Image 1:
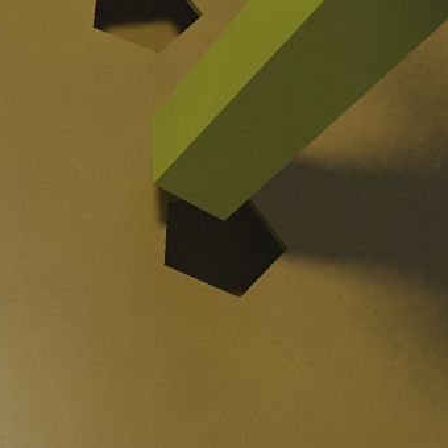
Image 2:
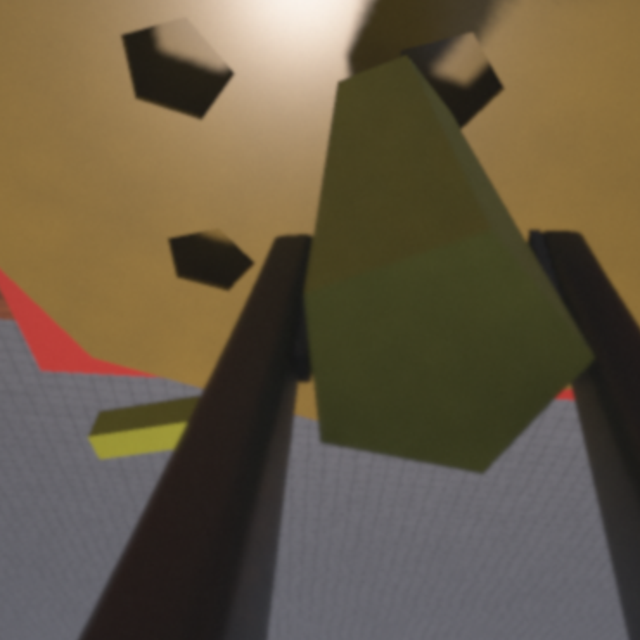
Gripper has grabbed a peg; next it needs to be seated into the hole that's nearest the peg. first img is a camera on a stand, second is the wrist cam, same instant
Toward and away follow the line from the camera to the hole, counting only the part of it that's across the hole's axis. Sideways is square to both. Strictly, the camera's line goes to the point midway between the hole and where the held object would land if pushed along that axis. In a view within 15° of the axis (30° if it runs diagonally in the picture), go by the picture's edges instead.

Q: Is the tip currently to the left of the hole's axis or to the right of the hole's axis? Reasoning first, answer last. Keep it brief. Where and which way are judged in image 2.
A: Tip at (389, 114), hole at (445, 85)
Gap along the axis ≈ 11.4 mm
Pushed straight in, it lands at (389, 94)
Its miss has a component of 56.6 px to the left
Scale that way ≈ 3.61 px/mm
Offset = 56.6 / 3.61 = 15.7 mm
So: Left
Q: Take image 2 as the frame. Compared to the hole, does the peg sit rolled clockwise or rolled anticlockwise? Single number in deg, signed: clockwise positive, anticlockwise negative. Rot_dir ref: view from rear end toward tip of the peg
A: -5
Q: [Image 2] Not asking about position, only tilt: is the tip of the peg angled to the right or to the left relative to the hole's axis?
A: Left
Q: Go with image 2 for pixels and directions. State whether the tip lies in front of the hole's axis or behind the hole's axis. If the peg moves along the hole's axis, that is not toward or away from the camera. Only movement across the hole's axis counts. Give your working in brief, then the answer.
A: Image 2: tip at (389, 114), hole at (445, 85)
Image 1: tip at (200, 162), hole at (220, 238)
Let g be the gap along the axis, d the offset away from image 2's camera, and s the offset to the right in image 2
s ≈ -15.7 mm
In image 2 it looks 5.3 mm out along the axis: 0.47 g + 0.88 d + 0.09 s = 5.3
In image 1 it looks 14.1 mm out along the axis: 0.56 g - 0.62 d - 0.55 s = 14.1
Solving: g = 11.4 mm, d = 1.5 mm
So: Behind
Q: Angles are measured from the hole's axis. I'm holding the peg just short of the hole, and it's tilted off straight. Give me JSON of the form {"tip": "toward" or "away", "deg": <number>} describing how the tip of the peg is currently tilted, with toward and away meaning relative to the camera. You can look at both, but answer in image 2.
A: {"tip": "away", "deg": 16}
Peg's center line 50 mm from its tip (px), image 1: (334, 24)
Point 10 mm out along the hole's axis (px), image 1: (232, 217)
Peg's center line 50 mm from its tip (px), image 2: (402, 181)
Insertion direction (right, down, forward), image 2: [0.03, -0.62, 0.78]
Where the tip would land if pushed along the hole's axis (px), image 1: (189, 188)
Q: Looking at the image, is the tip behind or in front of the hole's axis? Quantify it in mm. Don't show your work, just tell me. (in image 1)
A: Behind, 9.8 mm
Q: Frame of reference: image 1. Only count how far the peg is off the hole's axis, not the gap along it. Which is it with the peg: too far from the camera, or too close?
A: Too far from the camera, 9.8 mm.
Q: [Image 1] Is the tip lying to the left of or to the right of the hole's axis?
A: Left
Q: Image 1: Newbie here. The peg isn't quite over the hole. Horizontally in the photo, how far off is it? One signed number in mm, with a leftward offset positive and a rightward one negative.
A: +12.3 mm
